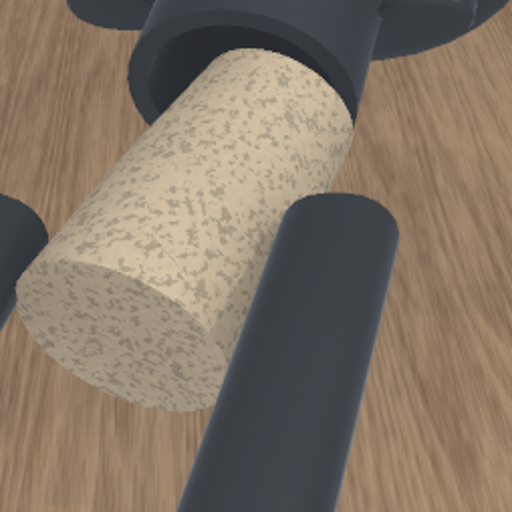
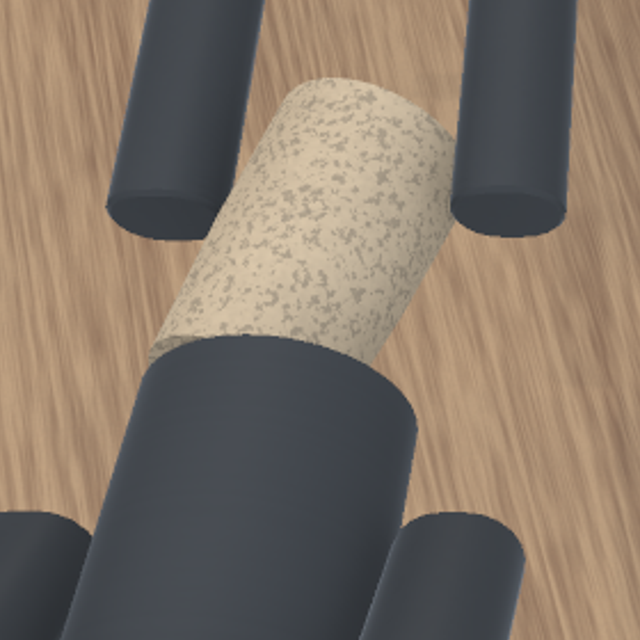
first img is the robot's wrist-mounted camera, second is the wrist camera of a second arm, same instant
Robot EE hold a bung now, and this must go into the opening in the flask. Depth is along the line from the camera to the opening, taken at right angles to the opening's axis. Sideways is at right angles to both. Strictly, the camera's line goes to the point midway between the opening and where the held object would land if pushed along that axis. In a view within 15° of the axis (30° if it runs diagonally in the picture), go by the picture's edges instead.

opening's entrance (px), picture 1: (243, 95)
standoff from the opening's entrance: 2.3 mm
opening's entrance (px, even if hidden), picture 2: (280, 416)
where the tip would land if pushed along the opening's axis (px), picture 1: (283, 95)
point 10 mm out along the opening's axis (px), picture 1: (221, 159)
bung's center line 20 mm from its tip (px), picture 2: (326, 239)
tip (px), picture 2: (238, 394)
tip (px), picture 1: (278, 110)

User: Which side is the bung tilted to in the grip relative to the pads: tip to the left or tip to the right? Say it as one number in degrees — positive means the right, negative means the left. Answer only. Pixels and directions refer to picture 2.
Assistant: -15
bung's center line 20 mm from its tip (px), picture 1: (188, 241)
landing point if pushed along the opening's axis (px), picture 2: (232, 415)

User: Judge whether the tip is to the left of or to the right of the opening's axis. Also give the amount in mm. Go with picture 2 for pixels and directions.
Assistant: left, 4.2 mm

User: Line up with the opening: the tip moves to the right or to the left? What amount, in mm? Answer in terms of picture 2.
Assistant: right, 4.2 mm

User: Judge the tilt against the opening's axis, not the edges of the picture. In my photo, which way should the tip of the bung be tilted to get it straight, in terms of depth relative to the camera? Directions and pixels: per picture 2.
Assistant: Toward the camera

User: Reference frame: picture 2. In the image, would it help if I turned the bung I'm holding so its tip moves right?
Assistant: Yes

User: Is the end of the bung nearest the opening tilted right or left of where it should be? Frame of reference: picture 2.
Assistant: left
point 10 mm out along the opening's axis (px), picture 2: (301, 331)
